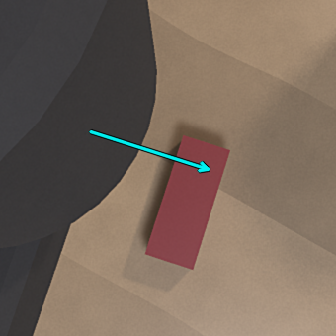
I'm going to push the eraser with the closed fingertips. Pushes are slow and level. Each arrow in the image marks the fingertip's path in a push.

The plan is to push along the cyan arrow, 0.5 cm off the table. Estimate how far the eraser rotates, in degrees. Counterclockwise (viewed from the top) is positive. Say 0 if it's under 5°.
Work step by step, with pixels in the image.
The push goes from (90, 132) to (207, 169).
In the image, it goes mostly right.
The center of mass is at (187, 202).
The push's line passes above the center of mass.
Pushing right, above the center of mass, turns it clockwise.
Answer: -34
